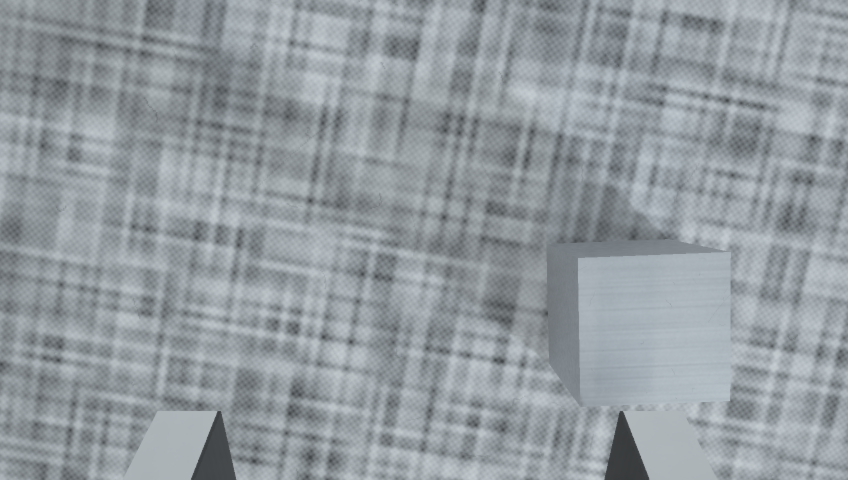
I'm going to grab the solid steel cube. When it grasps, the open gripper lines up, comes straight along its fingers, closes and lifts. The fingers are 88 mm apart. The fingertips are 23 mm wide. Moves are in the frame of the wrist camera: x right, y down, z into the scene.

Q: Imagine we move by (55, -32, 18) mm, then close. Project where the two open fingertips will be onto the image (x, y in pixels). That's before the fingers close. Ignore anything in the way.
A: (462, 299) and (801, 299)

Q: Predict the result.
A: It's held firmly, and lifts cleanly.
